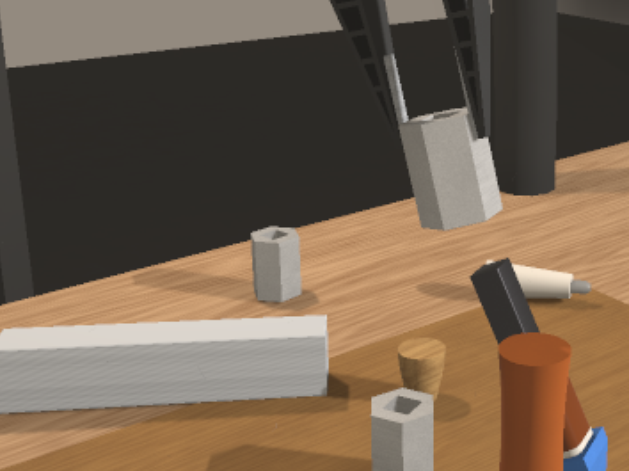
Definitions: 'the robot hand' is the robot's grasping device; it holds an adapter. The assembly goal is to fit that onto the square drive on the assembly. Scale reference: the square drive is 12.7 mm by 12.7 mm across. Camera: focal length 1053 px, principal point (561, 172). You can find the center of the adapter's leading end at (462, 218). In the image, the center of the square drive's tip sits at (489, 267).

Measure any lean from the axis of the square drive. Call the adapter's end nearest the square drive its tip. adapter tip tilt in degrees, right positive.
-10

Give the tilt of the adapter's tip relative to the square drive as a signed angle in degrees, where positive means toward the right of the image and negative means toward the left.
-10°

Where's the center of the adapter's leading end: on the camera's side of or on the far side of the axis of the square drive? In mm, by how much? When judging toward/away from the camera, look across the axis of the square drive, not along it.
Hard to tell from this view: probably between 13.0 mm to the camera's side and 2.0 mm to the far side. I'd look again from closer, or from another side.

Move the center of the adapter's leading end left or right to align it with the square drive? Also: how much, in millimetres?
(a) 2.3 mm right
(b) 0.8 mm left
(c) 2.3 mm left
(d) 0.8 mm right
a

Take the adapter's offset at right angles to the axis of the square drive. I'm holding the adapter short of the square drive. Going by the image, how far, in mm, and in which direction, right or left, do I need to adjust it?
2.3 mm, right

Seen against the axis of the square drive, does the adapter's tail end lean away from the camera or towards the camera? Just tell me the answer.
towards

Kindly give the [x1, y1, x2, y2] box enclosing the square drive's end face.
[468, 257, 509, 277]

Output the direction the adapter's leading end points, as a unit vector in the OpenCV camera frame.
[0.19, 0.96, 0.19]

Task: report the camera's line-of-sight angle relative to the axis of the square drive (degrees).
79

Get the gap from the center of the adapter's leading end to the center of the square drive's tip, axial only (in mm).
21.7

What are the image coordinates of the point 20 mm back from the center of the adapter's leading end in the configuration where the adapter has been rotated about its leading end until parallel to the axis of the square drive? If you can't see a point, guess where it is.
(441, 170)

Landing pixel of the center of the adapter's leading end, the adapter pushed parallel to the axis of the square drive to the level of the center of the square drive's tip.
(484, 270)
